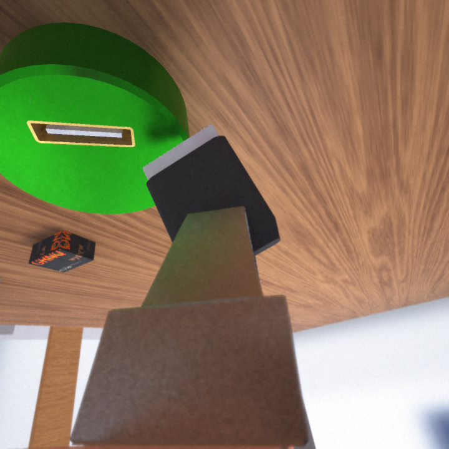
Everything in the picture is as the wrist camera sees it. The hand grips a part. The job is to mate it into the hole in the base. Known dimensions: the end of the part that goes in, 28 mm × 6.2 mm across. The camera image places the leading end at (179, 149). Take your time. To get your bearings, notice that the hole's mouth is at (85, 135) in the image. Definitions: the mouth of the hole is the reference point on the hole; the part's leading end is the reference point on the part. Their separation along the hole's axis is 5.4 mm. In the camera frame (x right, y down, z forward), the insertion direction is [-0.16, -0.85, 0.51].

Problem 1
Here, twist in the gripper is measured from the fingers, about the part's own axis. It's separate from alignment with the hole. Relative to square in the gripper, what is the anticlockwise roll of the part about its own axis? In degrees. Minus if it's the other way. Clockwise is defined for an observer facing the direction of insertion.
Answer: +13.9
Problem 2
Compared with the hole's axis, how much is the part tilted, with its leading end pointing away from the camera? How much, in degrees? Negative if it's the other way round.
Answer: -3.0
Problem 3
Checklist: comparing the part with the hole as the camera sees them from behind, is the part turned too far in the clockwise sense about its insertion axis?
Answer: No
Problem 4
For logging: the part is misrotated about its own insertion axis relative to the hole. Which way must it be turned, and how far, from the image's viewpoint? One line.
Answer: clockwise 31.3 degrees
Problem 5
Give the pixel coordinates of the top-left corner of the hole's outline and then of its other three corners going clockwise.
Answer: (29, 122), (130, 129), (132, 145), (38, 140)
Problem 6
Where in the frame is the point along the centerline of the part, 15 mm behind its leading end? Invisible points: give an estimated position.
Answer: (198, 183)
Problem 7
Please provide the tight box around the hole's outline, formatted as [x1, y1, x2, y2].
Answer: [29, 122, 132, 145]
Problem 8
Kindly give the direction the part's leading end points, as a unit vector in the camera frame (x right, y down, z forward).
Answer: [-0.46, -0.83, 0.31]
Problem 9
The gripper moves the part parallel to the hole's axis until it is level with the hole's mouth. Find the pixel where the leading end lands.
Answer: (178, 139)
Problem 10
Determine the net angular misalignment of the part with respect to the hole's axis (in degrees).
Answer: 20.4
